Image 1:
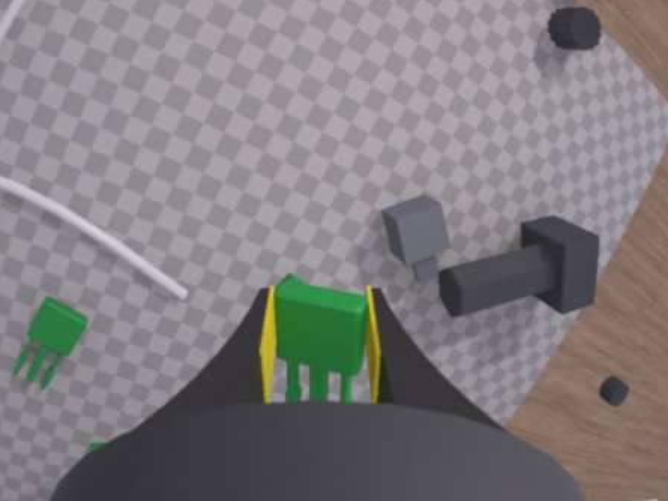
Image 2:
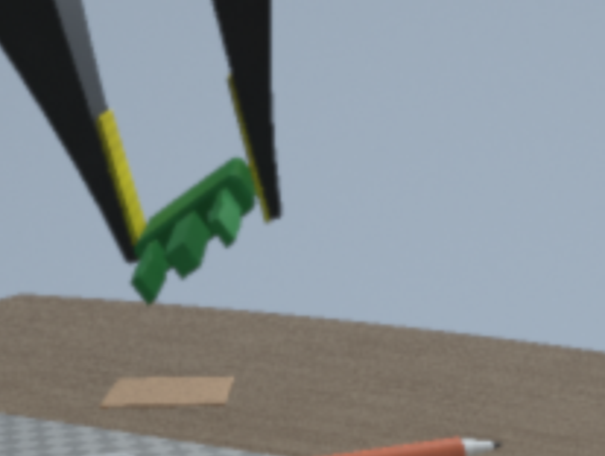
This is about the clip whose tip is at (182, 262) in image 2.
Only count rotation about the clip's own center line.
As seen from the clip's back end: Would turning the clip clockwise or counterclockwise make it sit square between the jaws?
counterclockwise
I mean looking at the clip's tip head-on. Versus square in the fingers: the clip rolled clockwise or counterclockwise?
counterclockwise
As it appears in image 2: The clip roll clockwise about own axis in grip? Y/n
no
